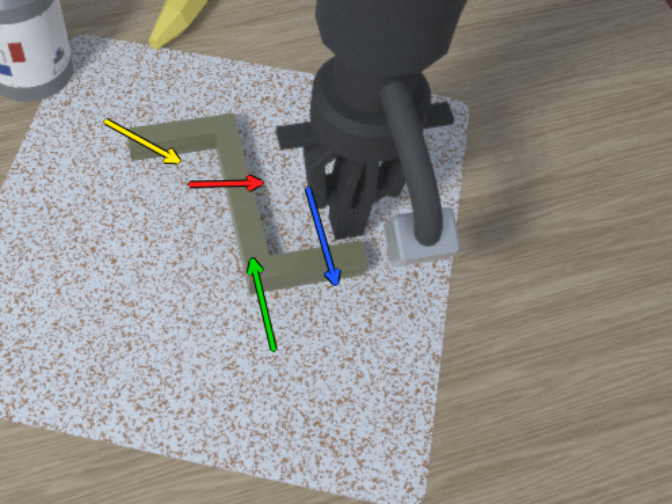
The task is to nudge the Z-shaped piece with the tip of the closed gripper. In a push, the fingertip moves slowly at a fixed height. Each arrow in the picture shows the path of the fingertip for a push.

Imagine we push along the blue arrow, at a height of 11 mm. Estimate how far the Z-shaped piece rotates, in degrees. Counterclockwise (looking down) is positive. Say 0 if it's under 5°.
-9
